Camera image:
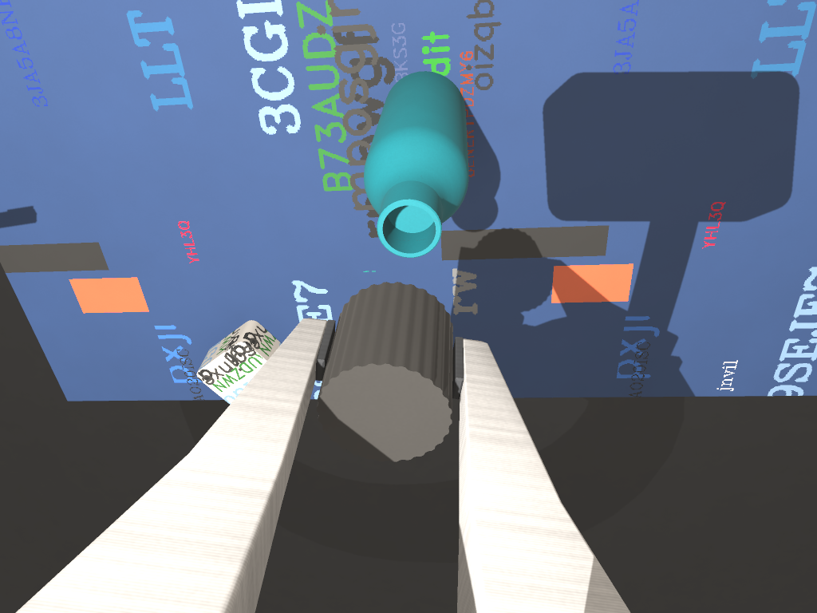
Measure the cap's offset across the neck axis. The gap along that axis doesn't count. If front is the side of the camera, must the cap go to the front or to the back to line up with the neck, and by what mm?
To the back, 5.8 mm.

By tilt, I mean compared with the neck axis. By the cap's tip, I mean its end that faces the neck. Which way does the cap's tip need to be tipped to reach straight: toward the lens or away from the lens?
Away from the lens, by 2°.

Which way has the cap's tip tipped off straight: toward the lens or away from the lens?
Toward the lens, by 2°.

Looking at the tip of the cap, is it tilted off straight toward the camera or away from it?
Toward
